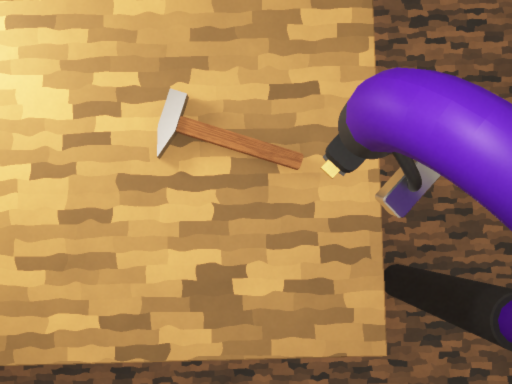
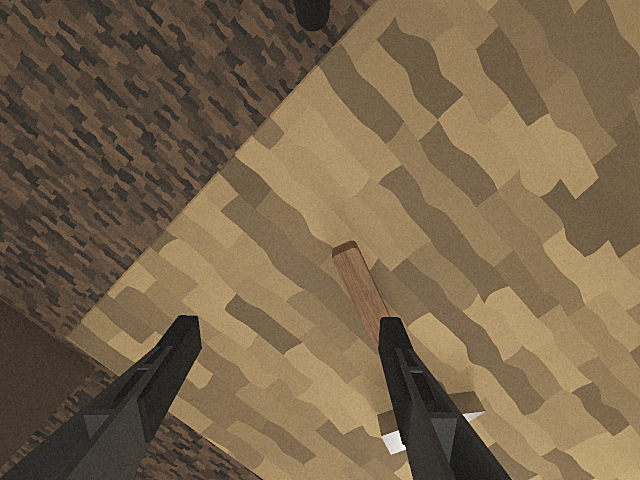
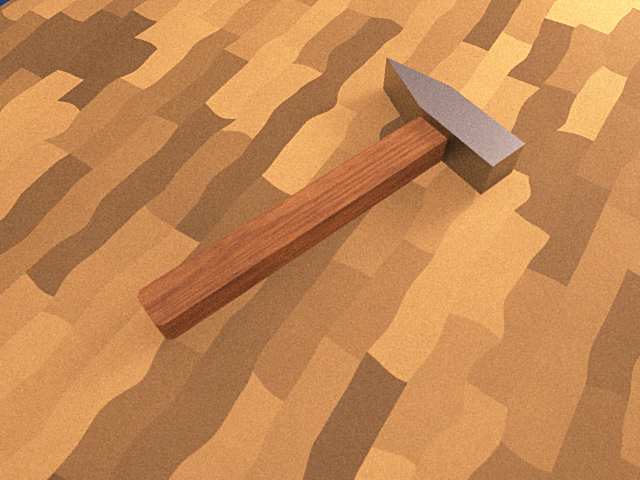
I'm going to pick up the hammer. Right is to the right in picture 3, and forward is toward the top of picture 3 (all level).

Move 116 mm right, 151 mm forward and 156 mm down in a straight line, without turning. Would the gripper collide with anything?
No.
